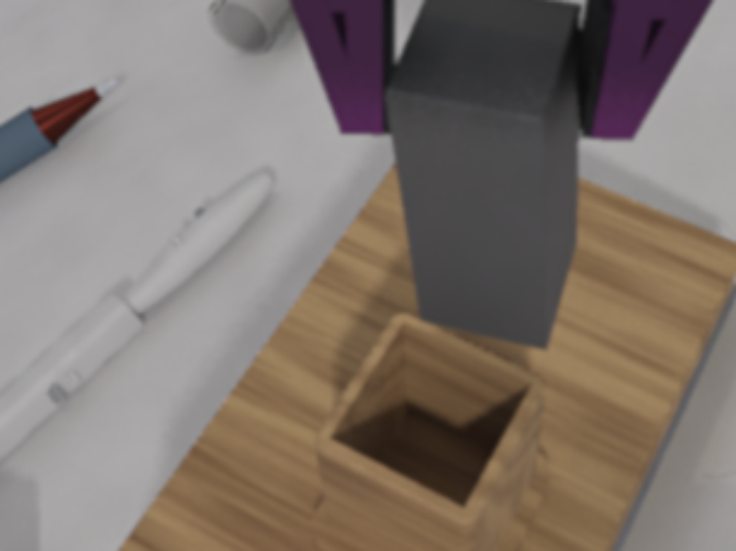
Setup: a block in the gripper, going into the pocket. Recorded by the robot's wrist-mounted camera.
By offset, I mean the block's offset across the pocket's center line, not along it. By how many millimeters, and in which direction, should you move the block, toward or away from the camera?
15.0 mm toward the camera
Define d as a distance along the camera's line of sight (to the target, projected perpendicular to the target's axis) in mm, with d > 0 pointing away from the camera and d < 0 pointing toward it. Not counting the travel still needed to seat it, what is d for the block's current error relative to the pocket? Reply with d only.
15.0
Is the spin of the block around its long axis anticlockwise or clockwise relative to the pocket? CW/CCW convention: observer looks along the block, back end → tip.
anticlockwise
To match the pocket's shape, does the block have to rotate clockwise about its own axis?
yes
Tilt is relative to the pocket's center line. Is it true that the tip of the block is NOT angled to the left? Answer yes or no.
yes
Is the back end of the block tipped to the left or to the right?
left
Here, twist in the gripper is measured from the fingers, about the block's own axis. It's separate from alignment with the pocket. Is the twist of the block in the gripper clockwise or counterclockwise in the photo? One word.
clockwise
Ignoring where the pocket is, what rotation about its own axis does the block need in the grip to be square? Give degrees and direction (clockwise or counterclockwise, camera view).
17° counterclockwise
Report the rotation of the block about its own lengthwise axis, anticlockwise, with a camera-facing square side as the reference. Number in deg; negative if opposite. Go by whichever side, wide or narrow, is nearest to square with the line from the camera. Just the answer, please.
-18
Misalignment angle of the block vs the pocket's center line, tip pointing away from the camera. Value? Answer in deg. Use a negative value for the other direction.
+1
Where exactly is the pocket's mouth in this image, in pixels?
(432, 410)
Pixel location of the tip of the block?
(500, 282)
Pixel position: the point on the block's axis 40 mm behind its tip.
(485, 49)
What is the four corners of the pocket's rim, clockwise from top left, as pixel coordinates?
(403, 321), (532, 383), (464, 508), (328, 438)
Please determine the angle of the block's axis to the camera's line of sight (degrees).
32°
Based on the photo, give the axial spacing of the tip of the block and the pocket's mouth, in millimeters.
2.8 mm
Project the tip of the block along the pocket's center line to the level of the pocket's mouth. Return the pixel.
(499, 295)
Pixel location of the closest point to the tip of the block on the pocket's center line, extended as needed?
(432, 397)
